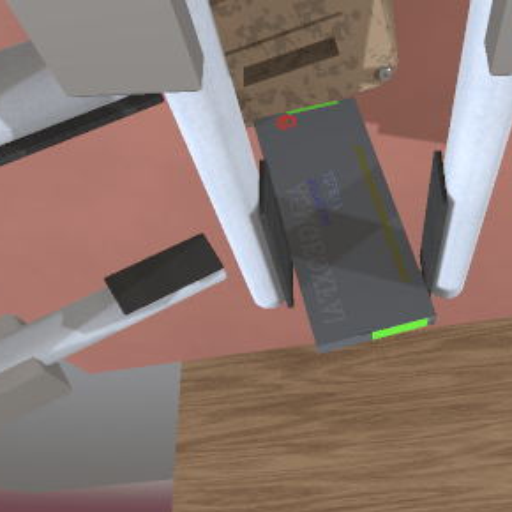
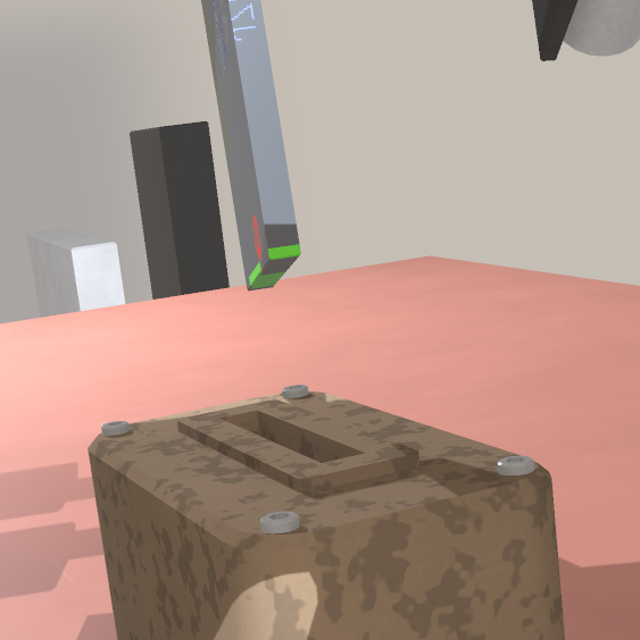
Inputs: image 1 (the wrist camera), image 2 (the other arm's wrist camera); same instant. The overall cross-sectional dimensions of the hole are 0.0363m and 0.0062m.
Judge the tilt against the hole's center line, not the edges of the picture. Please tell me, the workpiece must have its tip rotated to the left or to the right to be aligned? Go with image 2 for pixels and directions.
To the left.
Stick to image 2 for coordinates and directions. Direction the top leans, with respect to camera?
Away from the camera.
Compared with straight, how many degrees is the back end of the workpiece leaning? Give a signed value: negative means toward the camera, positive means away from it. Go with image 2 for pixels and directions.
+13°
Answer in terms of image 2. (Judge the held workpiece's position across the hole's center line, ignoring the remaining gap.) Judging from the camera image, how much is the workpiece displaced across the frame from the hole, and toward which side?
0.7 mm toward the right
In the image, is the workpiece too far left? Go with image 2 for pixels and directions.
No
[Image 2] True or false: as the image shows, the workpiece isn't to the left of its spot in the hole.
True
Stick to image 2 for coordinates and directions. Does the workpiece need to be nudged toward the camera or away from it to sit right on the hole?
Toward it
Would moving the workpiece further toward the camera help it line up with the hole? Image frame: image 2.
Yes
